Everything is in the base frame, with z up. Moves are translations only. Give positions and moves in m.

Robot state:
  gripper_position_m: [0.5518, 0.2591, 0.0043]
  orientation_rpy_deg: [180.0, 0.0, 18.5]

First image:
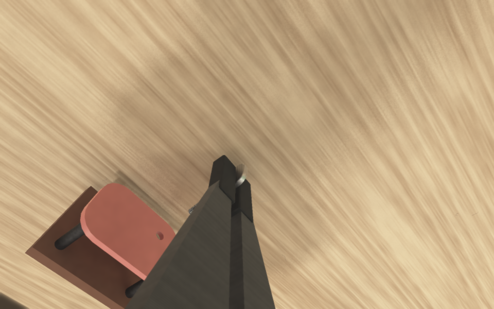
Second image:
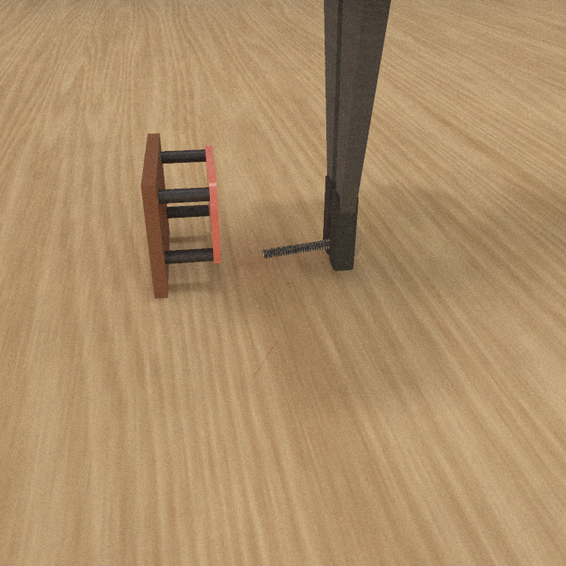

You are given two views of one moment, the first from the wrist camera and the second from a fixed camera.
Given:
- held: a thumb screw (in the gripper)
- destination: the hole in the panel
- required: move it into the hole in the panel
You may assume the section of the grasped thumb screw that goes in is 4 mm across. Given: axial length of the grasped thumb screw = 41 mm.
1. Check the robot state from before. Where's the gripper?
[0.5518, 0.2591, 0.0043]
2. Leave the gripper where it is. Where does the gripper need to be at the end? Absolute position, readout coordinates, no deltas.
[0.5518, 0.2591, 0.0043]
